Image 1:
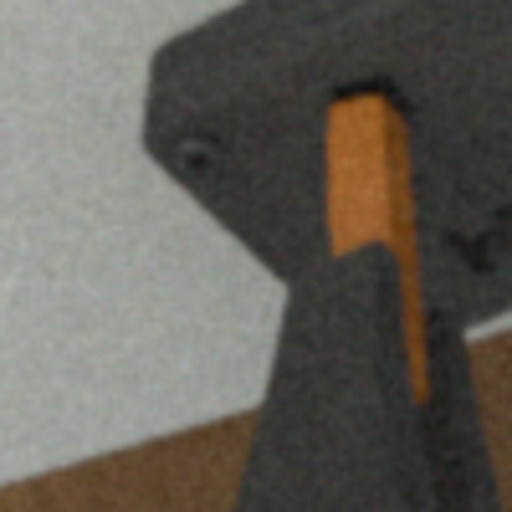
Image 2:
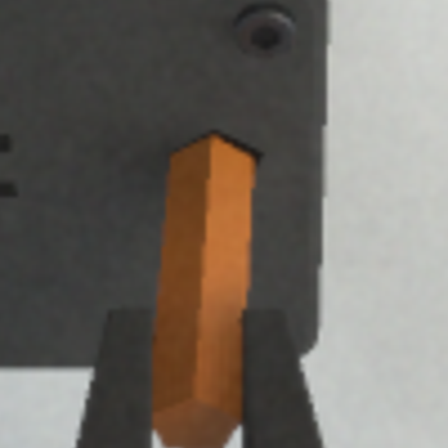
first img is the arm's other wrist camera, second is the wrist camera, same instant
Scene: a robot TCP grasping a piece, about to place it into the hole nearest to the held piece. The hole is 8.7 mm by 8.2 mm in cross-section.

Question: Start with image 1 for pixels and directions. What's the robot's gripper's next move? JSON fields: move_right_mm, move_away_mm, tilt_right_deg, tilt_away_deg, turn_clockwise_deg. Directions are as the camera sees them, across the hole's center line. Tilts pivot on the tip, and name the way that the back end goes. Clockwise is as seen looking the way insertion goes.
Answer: {"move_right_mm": 0.7, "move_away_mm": -0.8, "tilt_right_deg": -1, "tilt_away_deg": -2, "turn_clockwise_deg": -2}
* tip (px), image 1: [363, 123]
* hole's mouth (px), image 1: [370, 107]
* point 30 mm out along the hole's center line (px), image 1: [378, 373]
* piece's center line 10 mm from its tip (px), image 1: [368, 206]
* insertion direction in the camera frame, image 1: [-0.01, -0.60, 0.80]
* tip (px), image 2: [211, 166]
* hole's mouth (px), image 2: [215, 165]
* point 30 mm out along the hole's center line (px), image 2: [214, 426]
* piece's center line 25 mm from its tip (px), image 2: [196, 382]
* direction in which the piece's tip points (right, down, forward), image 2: [0.06, -0.59, 0.81]
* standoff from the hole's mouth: 1 mm
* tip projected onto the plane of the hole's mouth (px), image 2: [211, 157]
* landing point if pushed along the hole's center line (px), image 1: [363, 114]
